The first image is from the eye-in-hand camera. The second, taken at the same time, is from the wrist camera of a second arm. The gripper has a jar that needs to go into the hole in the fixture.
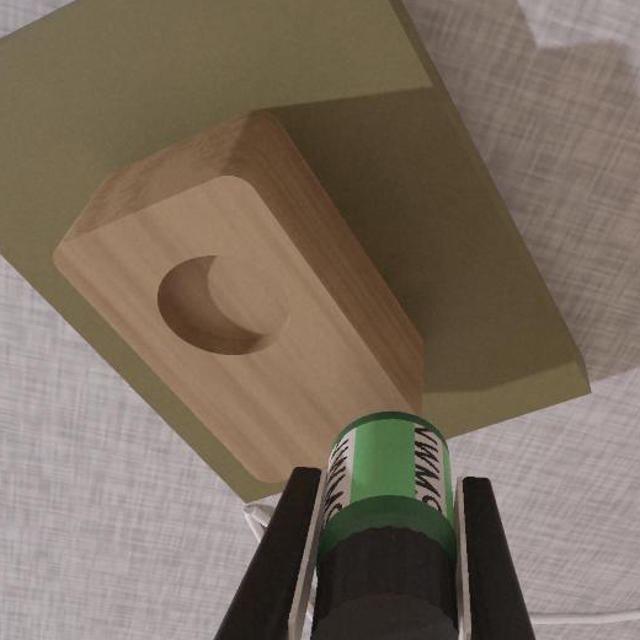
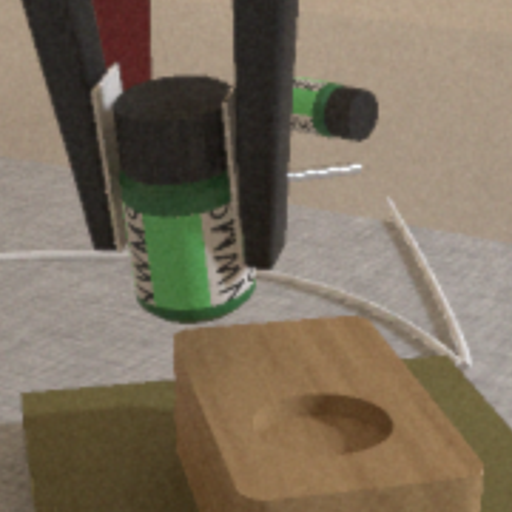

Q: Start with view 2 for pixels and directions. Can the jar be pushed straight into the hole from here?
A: Not yet. Tilt the jar's rear end 5 degrees right and 10 degrees away from the camera, pivoting on its leading end. Move the jar 22 mm right and 34 mm towards the camera. Then push it straight in.
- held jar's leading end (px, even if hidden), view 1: (390,452)
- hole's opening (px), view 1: (224,307)
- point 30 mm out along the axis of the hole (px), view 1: (176,440)
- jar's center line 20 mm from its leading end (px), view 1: (388,534)
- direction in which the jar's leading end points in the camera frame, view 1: [-0.06, -0.38, 0.92]
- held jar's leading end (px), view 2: (196,297)
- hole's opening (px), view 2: (323,423)
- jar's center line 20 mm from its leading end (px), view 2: (185,203)
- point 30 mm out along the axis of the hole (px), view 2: (326,253)
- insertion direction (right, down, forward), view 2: [-0.02, 0.93, 0.38]
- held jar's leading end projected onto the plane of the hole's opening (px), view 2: (197,344)
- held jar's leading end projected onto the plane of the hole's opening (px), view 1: (392,414)
